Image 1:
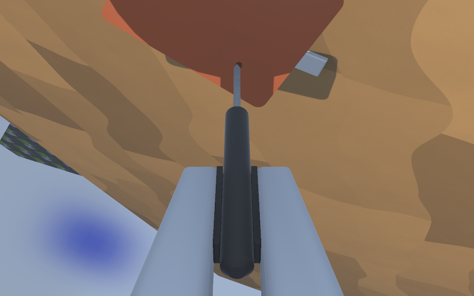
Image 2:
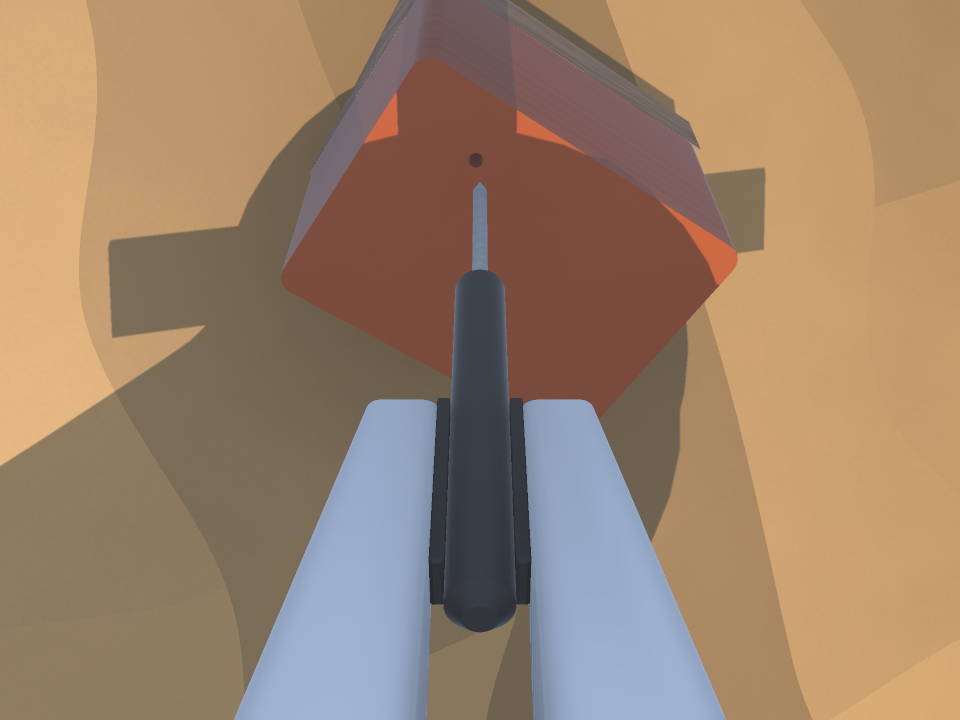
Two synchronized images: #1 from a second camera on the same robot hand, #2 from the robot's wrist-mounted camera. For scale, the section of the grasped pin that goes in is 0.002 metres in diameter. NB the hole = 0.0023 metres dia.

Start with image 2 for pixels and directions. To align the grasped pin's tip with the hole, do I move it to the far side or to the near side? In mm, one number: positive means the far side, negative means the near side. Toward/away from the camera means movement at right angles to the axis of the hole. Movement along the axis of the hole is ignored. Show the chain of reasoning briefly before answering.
Image 2: leading end at (479, 183), hole at (475, 160)
Image 1: leading end at (237, 64), hole at (238, 65)
Let g be the gap along the axis, d the offset away from image 2's camera, and s the offset to the right in image 2
s ≈ 0.6 mm
In image 2 it looks 3.3 mm out along the axis: 0.4 g + 0.92 d = 3.3
In image 1 it looks -0.2 mm out along the axis: 0.43 g - 0.9 d - 0.01 s = -0.2
Solving: g = 3.7 mm, d = 2.0 mm
Answer: -2.0
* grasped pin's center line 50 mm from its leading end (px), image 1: (237, 157)
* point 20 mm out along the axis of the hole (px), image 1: (239, 95)
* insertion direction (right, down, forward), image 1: [0.00, -0.57, 0.82]
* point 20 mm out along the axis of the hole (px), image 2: (475, 221)
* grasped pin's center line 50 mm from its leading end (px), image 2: (479, 378)
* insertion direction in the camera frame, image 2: [0.00, -0.56, 0.83]
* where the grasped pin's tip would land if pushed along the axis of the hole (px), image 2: (479, 172)
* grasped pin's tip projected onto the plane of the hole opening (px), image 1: (237, 59)
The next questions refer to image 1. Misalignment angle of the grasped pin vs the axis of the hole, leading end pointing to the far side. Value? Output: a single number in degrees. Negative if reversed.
0
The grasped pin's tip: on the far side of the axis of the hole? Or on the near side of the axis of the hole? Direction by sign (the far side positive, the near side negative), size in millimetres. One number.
-2.0
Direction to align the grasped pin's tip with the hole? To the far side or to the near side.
far side
